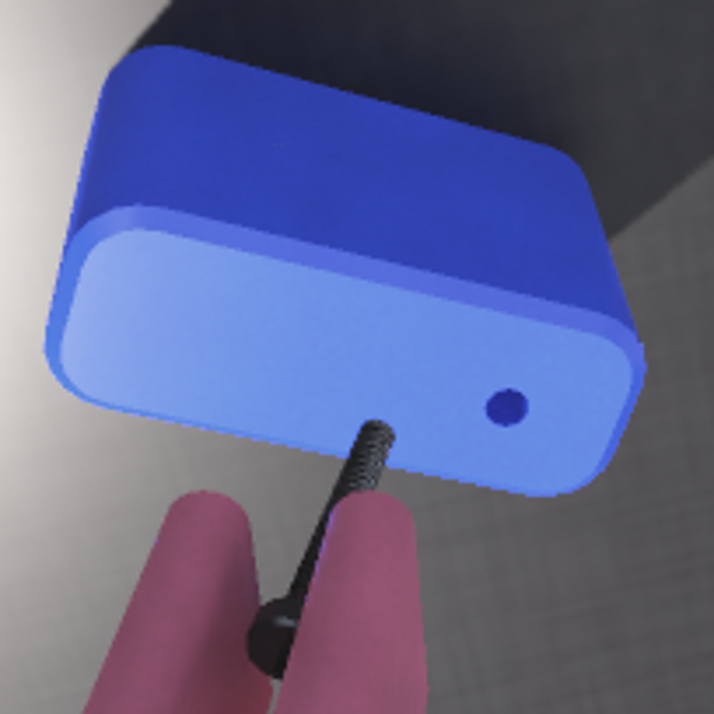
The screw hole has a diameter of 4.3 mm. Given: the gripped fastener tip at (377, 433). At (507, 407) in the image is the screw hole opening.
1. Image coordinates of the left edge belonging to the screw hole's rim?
(485, 411)
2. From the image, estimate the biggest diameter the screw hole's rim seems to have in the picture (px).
44 px
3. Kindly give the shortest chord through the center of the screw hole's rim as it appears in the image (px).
37 px
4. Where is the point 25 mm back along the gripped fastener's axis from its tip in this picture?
(287, 648)
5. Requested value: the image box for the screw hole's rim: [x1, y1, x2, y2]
[485, 389, 529, 426]
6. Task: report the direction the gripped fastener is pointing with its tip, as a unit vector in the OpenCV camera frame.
[0.10, -0.49, 0.86]
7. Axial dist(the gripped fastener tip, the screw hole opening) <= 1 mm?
No
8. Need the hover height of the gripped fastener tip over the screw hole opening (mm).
29.8 mm
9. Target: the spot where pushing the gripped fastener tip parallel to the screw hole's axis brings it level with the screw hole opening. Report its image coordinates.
(363, 257)
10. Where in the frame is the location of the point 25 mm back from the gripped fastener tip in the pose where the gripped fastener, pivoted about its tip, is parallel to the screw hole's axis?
(394, 636)
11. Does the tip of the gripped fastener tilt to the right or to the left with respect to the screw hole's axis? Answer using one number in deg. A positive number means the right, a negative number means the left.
17
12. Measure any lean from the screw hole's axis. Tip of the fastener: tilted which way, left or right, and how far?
17° to the right
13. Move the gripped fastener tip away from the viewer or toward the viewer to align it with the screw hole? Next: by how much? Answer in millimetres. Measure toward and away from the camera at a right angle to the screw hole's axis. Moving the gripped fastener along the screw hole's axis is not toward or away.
Away, 18.9 mm
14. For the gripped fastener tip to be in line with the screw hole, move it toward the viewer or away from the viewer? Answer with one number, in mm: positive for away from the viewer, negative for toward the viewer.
18.9
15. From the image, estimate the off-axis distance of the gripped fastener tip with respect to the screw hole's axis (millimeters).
22.1 mm
